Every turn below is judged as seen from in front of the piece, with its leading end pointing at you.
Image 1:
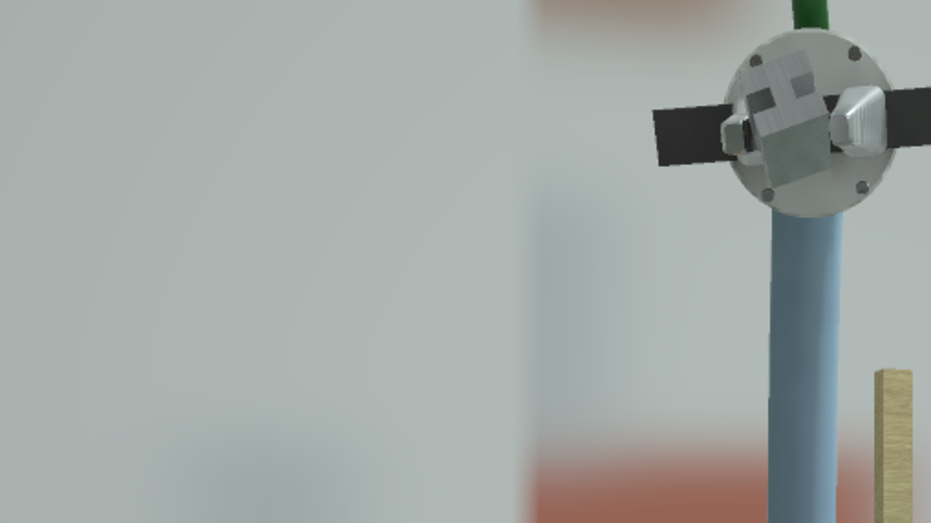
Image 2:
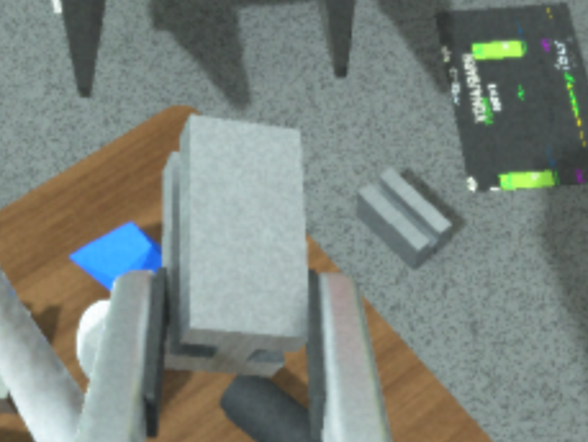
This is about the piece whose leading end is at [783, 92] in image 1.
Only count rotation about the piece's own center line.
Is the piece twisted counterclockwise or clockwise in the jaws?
Counterclockwise
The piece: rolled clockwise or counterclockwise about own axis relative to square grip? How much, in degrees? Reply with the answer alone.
Counterclockwise, 16 deg
